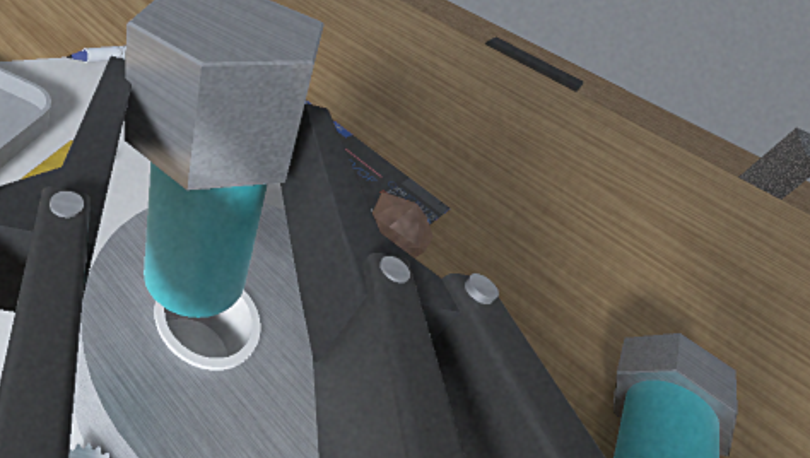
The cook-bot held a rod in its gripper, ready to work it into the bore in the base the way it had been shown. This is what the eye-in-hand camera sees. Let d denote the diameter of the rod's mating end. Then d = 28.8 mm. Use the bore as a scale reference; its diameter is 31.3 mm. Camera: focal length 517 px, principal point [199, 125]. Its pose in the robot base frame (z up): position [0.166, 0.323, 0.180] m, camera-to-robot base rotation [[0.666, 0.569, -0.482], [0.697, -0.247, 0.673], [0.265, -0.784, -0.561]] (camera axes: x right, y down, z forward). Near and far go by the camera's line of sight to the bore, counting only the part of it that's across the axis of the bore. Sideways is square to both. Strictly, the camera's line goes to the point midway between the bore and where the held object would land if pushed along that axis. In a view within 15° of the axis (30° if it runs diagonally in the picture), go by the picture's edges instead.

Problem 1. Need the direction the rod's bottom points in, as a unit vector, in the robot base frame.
[0.14, 0.09, -0.99]
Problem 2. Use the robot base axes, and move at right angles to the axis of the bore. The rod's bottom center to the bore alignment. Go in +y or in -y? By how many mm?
18 mm +y
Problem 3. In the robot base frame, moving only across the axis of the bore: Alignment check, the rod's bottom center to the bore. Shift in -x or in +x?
+x
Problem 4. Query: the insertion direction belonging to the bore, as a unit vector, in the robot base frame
[0.00, 0.00, -1.00]
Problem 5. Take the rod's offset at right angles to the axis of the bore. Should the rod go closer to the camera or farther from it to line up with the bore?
Farther
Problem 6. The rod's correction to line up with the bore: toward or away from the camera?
Away
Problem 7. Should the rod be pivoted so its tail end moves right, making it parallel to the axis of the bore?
Yes
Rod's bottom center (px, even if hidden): [194, 278]
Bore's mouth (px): [208, 314]
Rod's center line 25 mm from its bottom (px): [203, 213]
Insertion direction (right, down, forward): [-0.26, 0.78, 0.56]
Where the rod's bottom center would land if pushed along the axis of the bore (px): [168, 340]
